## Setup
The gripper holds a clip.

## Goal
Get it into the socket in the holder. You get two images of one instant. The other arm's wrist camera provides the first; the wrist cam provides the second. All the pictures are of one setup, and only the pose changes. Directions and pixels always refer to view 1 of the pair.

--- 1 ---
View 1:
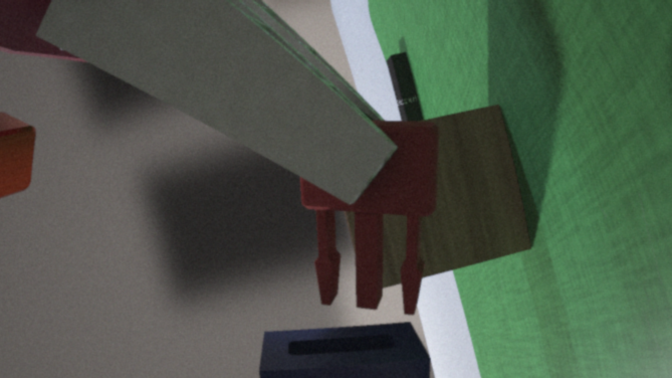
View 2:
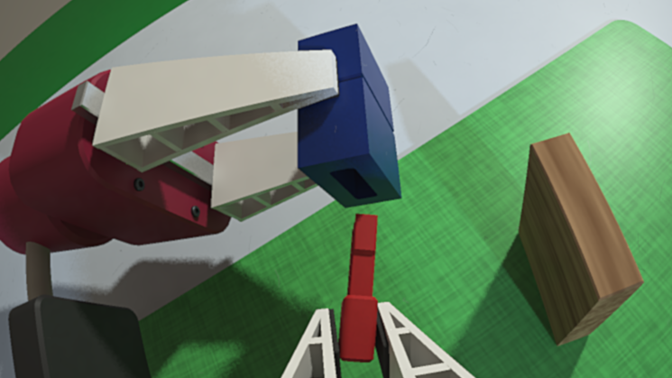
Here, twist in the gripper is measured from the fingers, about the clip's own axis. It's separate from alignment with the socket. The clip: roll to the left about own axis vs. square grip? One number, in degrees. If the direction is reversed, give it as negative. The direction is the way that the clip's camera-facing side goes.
0
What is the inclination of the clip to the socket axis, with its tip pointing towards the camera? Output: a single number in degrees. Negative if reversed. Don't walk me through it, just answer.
-8
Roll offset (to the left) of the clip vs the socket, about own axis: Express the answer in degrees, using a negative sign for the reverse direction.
22
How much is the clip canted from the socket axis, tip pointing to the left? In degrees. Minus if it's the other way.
0
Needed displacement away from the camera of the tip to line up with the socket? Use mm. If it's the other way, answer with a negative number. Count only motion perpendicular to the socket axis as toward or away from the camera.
-0.6

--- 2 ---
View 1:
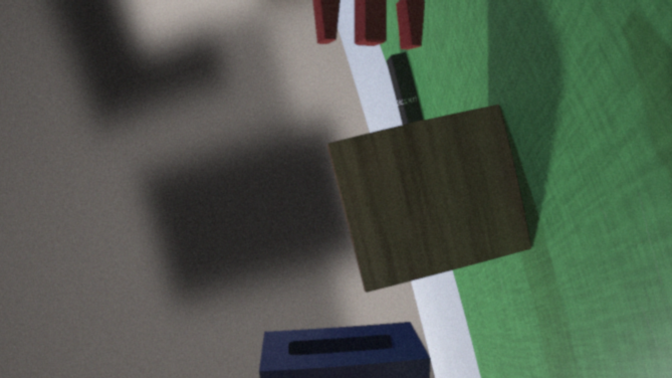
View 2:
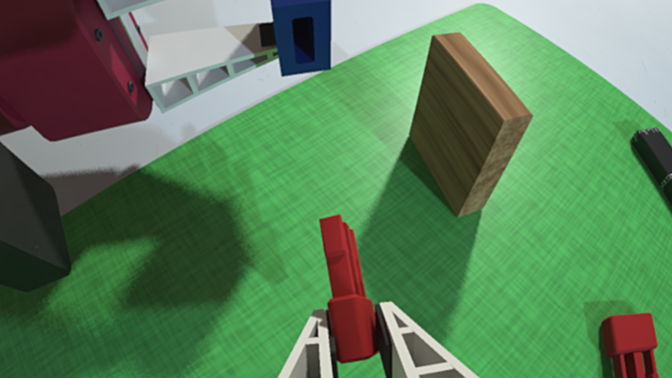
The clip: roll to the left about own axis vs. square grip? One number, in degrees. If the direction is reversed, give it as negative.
-14
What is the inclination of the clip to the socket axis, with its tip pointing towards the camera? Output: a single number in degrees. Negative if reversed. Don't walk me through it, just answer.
-1
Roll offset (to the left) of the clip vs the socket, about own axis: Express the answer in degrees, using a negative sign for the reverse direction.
-14
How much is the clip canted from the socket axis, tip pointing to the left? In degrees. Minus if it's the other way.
2
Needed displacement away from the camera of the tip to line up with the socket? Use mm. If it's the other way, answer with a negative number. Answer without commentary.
-1.2

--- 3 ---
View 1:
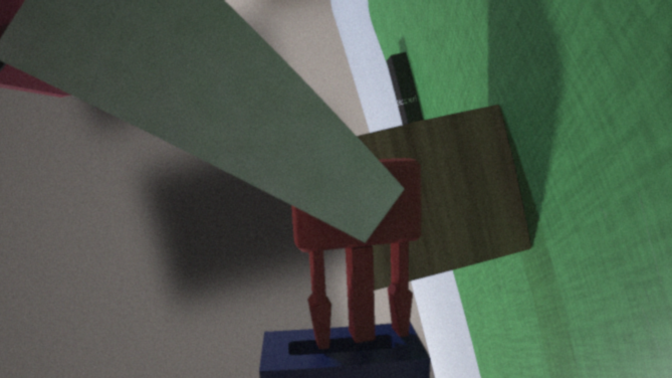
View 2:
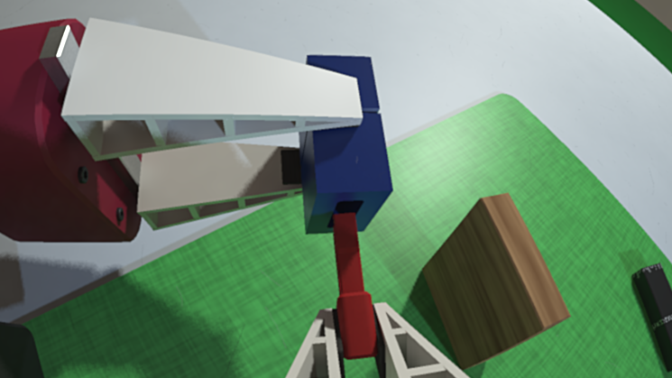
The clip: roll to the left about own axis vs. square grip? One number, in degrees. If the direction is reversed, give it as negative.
0
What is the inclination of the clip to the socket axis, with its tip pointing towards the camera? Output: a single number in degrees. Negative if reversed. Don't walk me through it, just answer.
0
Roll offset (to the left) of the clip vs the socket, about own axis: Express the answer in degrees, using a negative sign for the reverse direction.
-8
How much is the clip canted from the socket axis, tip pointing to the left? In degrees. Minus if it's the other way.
-1
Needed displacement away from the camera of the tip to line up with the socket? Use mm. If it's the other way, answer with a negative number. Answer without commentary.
-1.0

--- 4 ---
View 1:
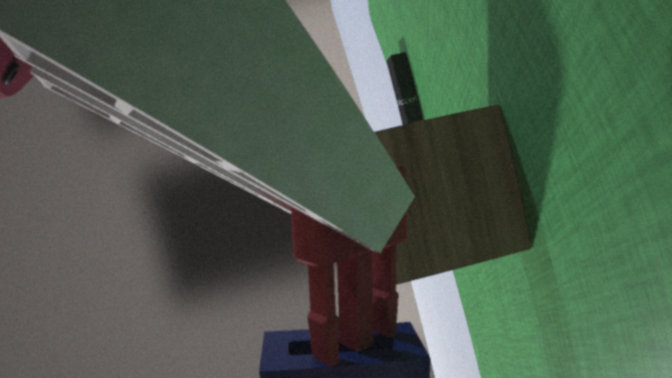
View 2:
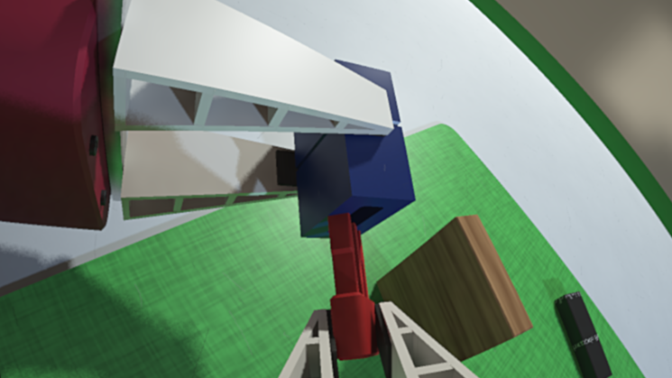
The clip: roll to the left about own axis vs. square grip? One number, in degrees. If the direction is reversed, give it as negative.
-13
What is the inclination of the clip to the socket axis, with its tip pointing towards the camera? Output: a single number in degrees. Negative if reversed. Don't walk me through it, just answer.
0
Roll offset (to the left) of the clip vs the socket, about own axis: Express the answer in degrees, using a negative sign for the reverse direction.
-37
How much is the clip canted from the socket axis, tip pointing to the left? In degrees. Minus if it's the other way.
0
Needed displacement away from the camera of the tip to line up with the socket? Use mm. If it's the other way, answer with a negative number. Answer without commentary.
0.9

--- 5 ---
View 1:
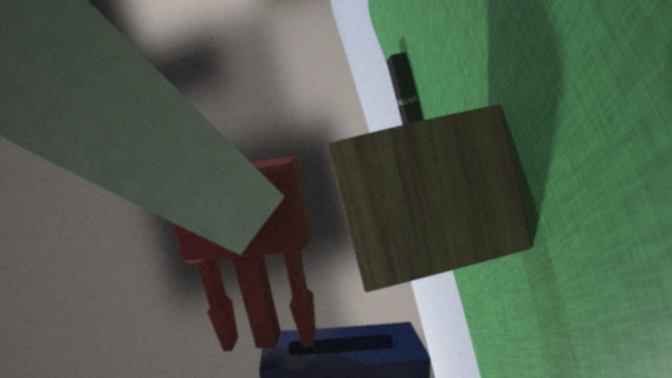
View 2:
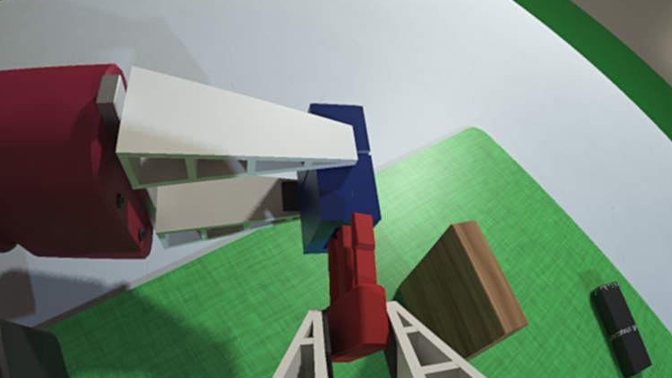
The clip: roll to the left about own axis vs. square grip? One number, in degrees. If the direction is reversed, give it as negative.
22
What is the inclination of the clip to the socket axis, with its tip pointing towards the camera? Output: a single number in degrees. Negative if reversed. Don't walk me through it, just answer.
-6
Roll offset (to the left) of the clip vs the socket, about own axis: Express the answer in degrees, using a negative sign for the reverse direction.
10
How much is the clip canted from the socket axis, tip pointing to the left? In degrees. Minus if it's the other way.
-7
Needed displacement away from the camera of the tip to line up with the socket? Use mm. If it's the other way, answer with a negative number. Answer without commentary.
0.7

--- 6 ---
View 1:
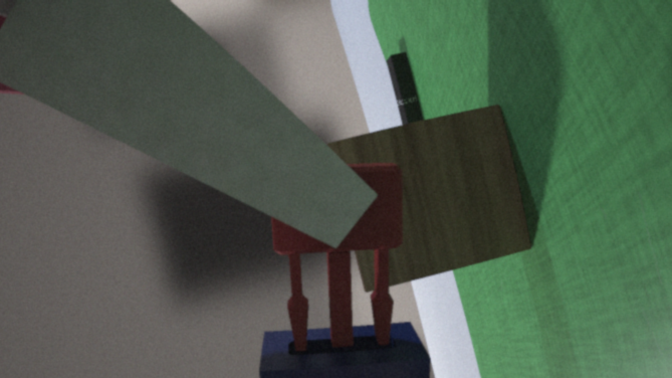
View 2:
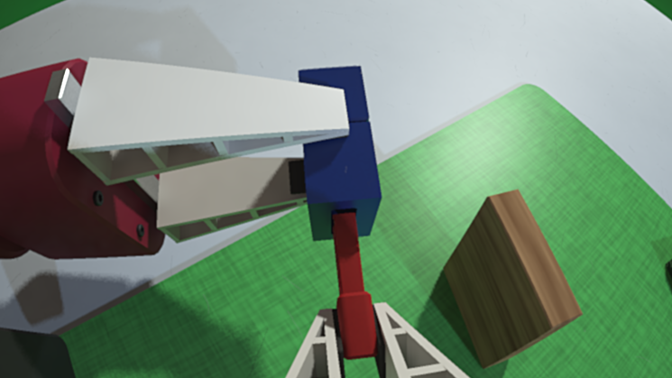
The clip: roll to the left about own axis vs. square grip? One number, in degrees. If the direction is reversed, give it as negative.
0
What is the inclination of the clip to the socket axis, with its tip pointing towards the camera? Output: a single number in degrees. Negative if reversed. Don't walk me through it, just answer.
0
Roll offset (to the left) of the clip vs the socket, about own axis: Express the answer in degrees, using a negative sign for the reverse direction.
0
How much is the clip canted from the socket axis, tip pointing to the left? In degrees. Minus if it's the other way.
0
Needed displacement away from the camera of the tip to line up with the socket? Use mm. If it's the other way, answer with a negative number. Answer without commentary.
0.0
